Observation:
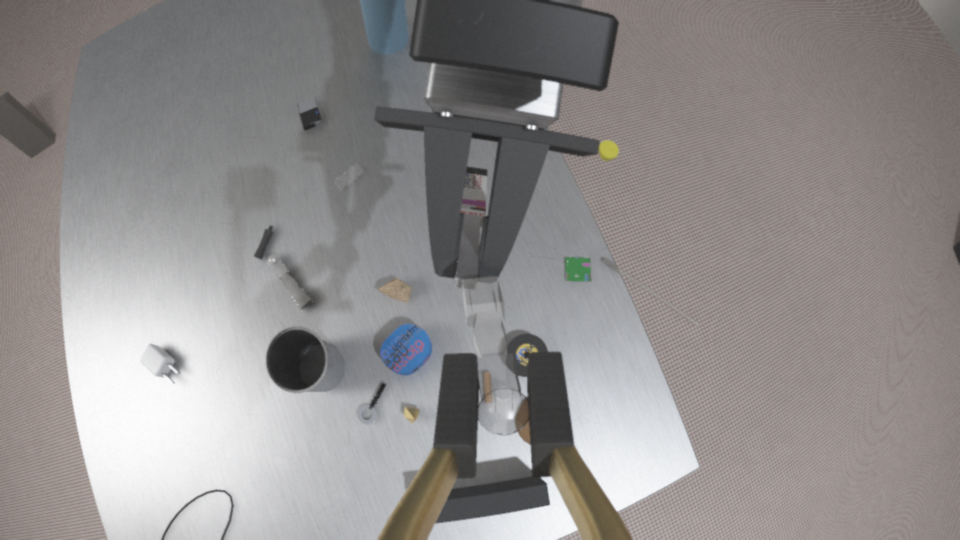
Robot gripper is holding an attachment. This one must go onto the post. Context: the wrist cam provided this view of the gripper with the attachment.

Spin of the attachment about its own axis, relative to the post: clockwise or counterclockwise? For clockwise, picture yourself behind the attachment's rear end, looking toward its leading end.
counterclockwise
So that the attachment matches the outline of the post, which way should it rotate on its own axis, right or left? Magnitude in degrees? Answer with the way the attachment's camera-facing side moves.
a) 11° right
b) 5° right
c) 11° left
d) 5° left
a
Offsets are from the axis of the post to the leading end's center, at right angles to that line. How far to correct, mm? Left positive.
5.8 mm
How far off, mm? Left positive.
-5.8 mm
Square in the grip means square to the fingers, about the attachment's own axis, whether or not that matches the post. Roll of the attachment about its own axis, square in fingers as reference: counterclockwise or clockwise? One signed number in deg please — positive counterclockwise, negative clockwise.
0
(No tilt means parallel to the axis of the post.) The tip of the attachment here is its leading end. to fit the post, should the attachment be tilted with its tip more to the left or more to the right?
right
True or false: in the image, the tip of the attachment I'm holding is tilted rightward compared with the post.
False
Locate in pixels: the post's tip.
[465, 285]
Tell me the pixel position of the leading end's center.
[480, 287]
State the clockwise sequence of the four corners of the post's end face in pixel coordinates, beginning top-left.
[457, 281], [474, 283], [473, 289], [457, 287]
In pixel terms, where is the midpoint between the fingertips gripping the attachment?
[502, 370]
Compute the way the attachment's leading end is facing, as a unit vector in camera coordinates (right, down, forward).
[-0.11, -0.55, 0.83]
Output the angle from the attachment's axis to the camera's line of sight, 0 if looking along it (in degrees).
36°
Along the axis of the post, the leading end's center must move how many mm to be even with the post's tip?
1.1 mm
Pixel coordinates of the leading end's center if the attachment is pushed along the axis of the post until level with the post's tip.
[480, 286]
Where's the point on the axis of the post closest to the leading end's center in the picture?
[465, 287]
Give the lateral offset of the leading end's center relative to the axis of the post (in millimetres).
5.8 mm
